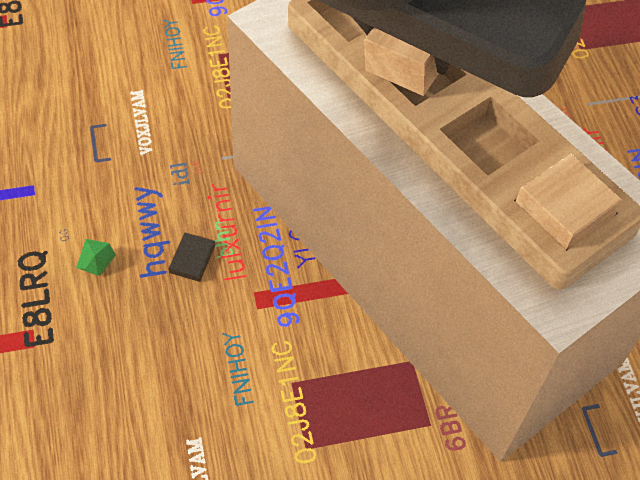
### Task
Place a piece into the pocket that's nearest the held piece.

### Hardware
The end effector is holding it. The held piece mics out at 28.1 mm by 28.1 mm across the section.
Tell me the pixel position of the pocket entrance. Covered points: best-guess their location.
[418, 68]

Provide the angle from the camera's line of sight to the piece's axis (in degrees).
38.1

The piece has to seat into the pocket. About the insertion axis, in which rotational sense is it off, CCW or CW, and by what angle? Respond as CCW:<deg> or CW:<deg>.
CCW:20.2

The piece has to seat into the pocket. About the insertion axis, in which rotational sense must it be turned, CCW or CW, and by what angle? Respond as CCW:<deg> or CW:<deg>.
CW:20.2

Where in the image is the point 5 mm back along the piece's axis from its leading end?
[410, 53]

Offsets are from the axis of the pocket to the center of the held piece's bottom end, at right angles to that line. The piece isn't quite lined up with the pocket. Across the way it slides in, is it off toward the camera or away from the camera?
away

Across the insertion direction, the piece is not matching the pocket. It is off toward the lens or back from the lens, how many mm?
Back from the lens, 2 mm.

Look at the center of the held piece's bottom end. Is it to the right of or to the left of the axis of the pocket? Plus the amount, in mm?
4 mm left

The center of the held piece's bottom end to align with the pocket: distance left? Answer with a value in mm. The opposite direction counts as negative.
-4

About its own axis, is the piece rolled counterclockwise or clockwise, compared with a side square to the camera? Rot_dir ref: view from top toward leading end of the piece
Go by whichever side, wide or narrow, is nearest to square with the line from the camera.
clockwise

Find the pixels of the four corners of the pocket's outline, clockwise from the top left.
[370, 63], [421, 33], [466, 74], [415, 106]

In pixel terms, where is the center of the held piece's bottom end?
[410, 60]

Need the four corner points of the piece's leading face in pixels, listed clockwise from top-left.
[398, 27], [453, 50], [422, 95], [367, 70]

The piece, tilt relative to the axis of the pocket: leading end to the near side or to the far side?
far side

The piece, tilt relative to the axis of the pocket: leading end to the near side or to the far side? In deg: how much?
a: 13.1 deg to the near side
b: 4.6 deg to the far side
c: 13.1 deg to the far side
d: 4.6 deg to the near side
b

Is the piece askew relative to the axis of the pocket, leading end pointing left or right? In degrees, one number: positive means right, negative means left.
5.6

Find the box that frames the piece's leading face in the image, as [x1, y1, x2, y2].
[367, 27, 453, 95]

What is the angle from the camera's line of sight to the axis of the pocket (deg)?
42.0

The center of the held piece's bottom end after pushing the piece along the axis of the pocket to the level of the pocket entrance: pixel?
[409, 64]
